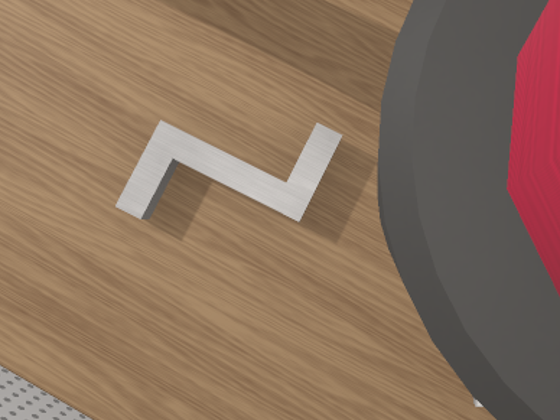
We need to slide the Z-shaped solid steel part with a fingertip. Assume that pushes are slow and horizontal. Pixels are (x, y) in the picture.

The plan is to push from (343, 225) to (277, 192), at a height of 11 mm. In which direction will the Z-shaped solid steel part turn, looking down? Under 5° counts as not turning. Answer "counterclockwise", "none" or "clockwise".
none
